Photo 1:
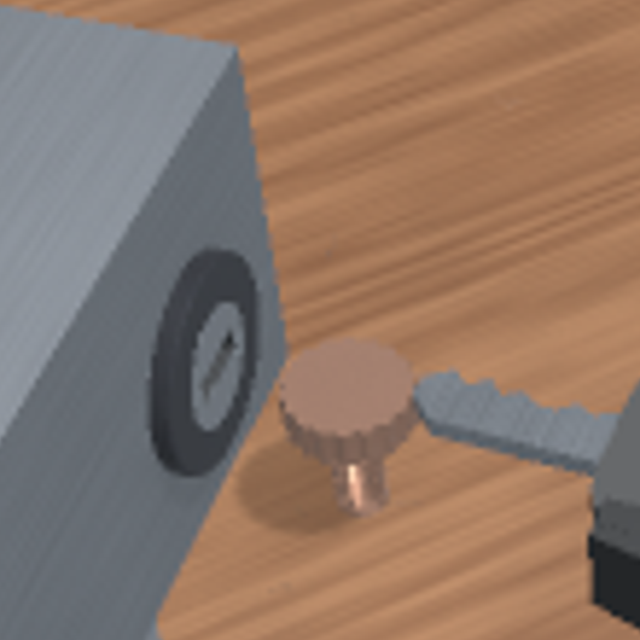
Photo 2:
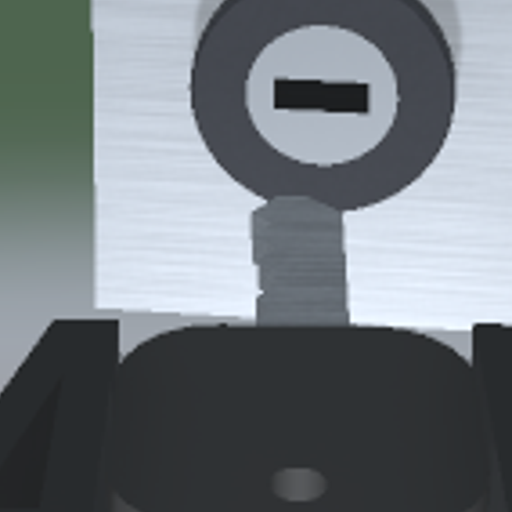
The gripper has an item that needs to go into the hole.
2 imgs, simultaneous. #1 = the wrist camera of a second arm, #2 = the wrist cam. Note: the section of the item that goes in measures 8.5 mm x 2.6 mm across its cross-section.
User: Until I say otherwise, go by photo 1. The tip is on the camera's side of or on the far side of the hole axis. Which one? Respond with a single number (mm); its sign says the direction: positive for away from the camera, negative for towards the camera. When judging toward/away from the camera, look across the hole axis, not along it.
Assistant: 0.5
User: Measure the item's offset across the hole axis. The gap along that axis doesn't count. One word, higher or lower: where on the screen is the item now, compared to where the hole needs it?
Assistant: higher
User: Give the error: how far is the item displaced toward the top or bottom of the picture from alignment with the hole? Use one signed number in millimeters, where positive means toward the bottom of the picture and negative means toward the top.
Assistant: -1.3 mm
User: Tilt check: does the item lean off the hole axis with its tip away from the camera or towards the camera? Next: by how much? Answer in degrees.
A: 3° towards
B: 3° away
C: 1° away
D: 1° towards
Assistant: B
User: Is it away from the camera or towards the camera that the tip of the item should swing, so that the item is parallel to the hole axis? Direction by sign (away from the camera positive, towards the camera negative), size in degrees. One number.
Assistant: -3
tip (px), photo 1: (418, 393)
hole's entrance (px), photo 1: (218, 365)
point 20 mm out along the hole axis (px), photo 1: (390, 399)
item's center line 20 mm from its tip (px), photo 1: (591, 437)
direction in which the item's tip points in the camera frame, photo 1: [-0.95, -0.25, 0.19]
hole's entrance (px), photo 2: (321, 96)
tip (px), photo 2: (292, 210)
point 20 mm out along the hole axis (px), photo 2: (309, 190)
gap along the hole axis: 22.9 mm
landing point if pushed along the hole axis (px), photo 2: (308, 99)
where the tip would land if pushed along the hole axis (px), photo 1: (221, 355)
